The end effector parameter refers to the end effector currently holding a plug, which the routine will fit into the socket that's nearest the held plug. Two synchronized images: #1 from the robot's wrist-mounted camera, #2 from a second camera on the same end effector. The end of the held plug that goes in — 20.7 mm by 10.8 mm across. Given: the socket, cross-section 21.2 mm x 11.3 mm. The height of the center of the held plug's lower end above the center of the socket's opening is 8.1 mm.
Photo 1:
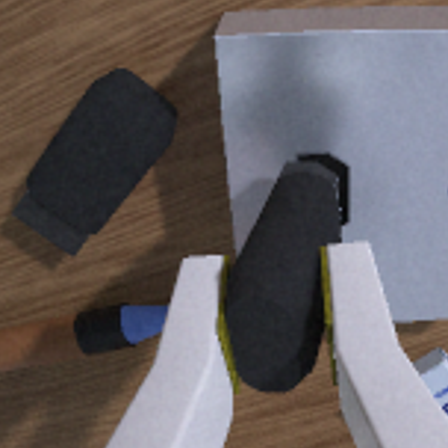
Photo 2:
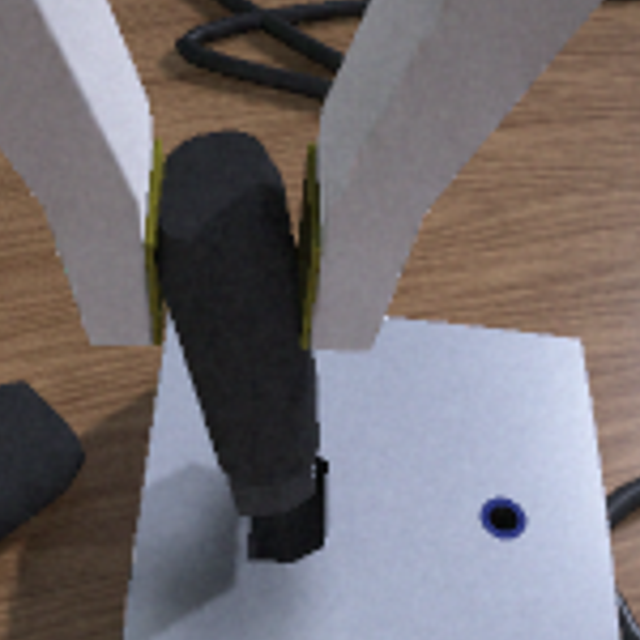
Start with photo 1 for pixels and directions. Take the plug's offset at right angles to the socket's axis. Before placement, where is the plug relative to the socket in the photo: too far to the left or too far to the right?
It's too far to the left.
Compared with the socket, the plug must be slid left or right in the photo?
Right
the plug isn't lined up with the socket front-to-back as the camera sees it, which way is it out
forward, toward the camera
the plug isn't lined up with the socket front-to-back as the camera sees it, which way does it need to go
back, away from the camera
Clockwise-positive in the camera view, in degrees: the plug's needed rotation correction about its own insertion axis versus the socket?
3°
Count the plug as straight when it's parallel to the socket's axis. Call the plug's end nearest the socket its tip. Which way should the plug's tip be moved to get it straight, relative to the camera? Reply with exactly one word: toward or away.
toward
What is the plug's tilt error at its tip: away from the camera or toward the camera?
The tip is off by 3° away from the camera.
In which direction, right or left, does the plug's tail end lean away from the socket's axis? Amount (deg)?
11° left
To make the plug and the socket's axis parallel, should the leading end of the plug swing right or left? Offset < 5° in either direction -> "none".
left
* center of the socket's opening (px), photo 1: (324, 195)
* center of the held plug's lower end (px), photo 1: (315, 204)
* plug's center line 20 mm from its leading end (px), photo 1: (298, 252)
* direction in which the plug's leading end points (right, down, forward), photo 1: [0.11, -0.44, 0.89]
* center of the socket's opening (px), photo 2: (288, 500)
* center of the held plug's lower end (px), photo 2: (277, 455)
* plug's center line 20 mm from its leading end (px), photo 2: (256, 362)
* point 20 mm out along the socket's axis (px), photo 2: (299, 422)
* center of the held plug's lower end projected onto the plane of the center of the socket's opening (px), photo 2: (274, 484)
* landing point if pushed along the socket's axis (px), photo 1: (314, 186)
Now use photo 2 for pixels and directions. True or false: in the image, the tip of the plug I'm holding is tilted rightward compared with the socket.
True
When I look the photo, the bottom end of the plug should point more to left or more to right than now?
left
